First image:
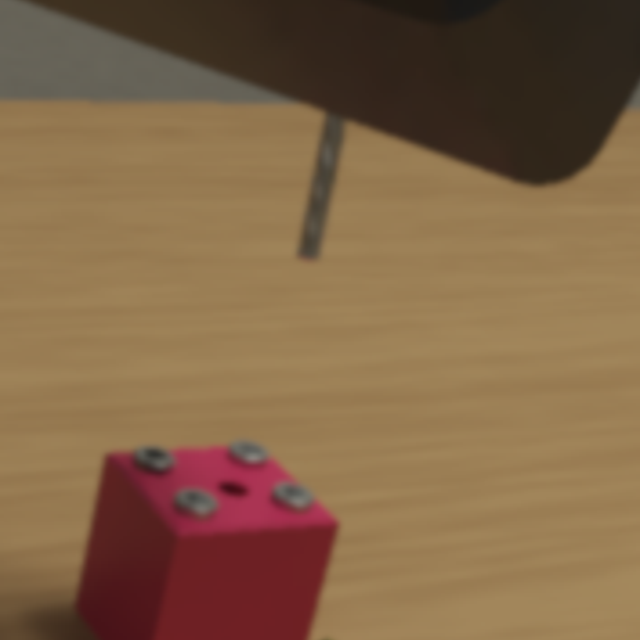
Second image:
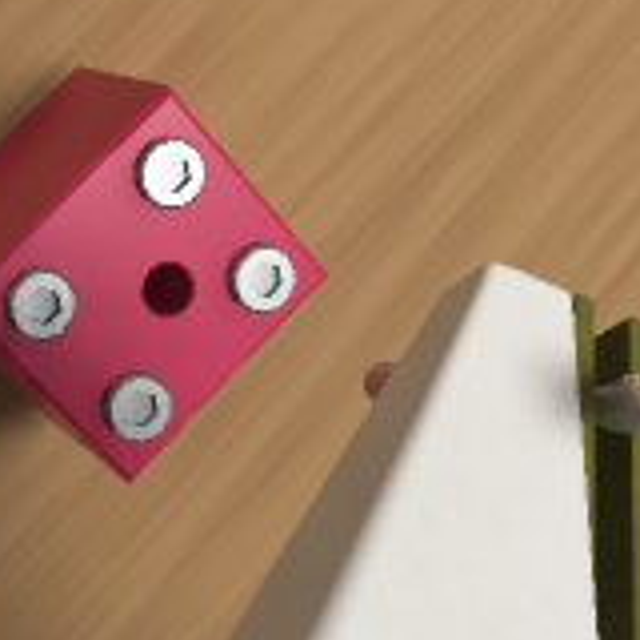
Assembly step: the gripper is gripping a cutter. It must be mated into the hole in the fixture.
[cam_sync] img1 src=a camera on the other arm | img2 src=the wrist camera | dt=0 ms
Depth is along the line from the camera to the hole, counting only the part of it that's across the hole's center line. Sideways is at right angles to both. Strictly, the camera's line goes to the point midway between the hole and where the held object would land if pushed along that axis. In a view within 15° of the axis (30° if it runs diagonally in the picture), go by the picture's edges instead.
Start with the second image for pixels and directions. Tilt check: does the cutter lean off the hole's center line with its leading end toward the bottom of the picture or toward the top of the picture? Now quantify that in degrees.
Down, 8°
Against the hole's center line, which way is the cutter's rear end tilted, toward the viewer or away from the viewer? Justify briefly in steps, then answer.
Leading end at (383, 384)
30 mm back along its center line: (577, 399)
If it were straight, that would be at (603, 485)
The difference has a component of 53.8 px toward the viewer
At about 13.32 px/mm, that's 53.8 / 13.32 = 4.0 mm
Its rear end leans asin(4.0 / 30) = 8° that way, so its leading end points away from the viewer
Answer: Toward
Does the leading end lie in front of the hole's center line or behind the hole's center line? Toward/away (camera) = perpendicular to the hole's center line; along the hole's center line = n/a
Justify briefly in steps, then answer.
The second image: leading end at (383, 384), hole at (168, 290)
The first image: leading end at (307, 259), hole at (232, 488)
Let g be the gap along the axis, d the offset away from the second image's camera, and s the offset downward in the second image
s ≈ -0.7 mm
In the second image it looks 17.4 mm out along the axis: 0.38 g + 0.92 d + 0.01 s = 17.4
In the first image it looks 34.2 mm out along the axis: 0.9 g - 0.25 d - 0.37 s = 34.2
Solving: g = 38.5 mm, d = 3.0 mm
Answer: Behind
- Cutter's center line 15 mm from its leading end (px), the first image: (328, 155)
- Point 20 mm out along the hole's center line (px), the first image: (260, 370)
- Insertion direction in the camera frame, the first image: [-0.15, 0.90, 0.42]
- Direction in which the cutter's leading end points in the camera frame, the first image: [-0.15, 0.96, 0.24]
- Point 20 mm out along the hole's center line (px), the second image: (251, 331)
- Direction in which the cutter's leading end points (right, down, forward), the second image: [-0.48, 0.06, 0.87]
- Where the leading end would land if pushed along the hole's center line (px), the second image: (197, 295)
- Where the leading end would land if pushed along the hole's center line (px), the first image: (250, 495)
